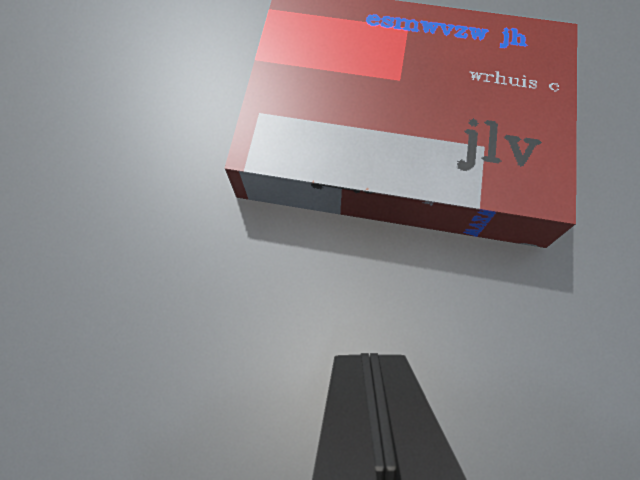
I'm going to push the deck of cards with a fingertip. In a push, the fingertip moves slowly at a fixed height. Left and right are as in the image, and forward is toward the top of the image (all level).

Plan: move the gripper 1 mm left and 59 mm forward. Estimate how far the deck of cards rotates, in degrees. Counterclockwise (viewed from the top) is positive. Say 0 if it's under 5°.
-8

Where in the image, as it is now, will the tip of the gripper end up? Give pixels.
[358, 143]

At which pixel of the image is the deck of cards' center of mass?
[405, 111]
